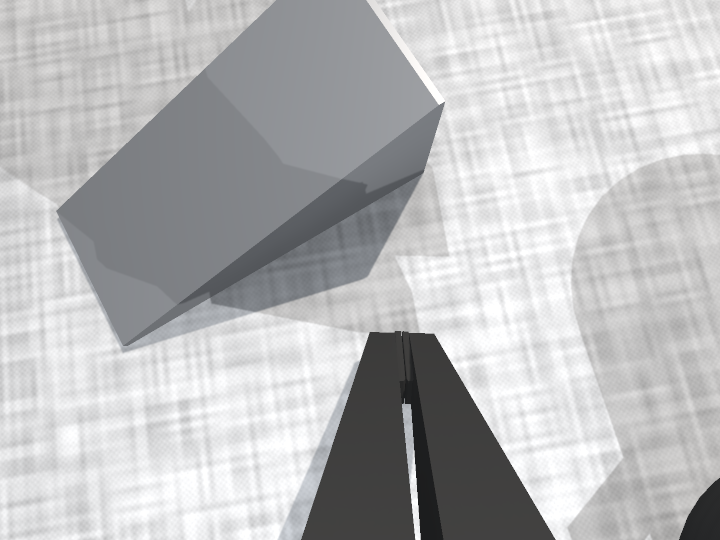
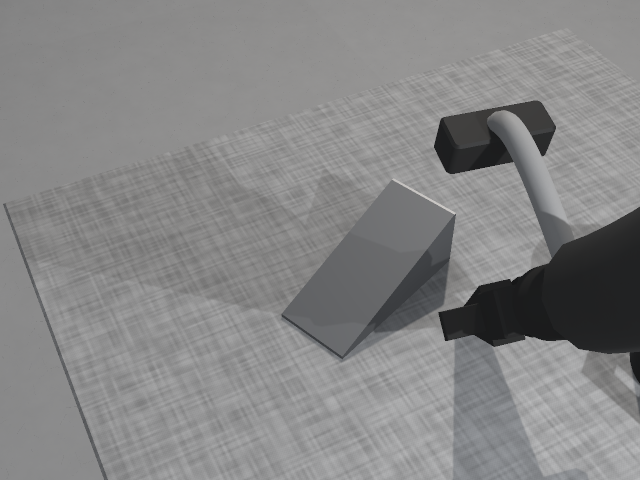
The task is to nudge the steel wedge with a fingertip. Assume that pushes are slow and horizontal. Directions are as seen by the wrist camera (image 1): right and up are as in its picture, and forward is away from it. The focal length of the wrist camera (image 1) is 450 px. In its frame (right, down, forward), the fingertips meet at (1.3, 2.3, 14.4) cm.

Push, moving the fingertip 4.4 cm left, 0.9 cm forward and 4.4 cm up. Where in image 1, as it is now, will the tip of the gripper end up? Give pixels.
(269, 210)

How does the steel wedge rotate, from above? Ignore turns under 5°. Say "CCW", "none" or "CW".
CW

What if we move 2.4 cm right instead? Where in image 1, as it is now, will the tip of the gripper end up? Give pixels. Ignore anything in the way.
(477, 342)
